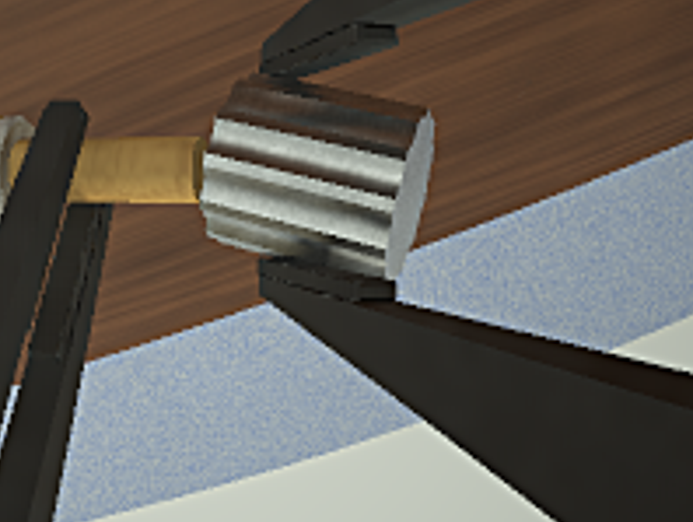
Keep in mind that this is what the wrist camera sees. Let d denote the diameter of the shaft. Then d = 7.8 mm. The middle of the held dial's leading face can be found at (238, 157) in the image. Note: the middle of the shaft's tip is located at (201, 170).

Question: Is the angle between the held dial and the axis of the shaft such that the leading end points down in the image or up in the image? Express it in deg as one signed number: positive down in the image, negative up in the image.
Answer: -12.4

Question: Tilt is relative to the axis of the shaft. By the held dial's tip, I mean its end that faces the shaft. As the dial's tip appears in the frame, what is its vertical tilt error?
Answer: Tip tilted up

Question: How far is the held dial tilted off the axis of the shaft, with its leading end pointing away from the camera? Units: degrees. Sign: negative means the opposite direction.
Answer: 6.7

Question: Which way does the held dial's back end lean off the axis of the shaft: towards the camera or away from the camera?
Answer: Towards

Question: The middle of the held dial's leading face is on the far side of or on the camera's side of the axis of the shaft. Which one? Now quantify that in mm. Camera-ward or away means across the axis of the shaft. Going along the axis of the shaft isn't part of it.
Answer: Far side, 0.5 mm
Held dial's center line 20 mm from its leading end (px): (404, 198)
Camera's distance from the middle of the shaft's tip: 10.4 cm
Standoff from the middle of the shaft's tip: 4.3 mm
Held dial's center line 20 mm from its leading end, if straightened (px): (411, 158)
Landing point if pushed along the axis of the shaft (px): (202, 157)
